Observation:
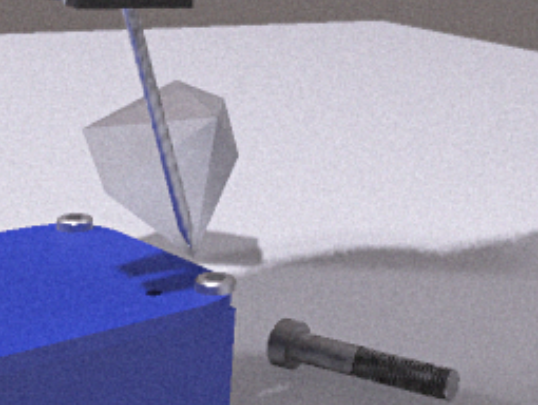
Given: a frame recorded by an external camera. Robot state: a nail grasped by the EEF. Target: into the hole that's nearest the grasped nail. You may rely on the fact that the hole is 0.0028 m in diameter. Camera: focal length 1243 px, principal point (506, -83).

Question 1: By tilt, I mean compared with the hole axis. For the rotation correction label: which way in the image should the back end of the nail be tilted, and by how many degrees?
Right, 16°
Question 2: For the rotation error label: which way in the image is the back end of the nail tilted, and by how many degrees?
Left, 16°
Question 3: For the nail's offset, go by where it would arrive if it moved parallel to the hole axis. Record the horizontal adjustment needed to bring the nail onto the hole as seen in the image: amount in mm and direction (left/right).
5.6 mm left
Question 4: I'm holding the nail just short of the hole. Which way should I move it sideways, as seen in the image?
Left.
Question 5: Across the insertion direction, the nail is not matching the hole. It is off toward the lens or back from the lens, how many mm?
Back from the lens, 4.2 mm.
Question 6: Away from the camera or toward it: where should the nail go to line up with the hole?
Toward it
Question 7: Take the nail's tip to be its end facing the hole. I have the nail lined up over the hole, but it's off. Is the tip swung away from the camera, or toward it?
Away from the camera.
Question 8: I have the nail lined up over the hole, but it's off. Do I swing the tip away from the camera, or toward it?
Toward the camera.
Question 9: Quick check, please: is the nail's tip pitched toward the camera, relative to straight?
No
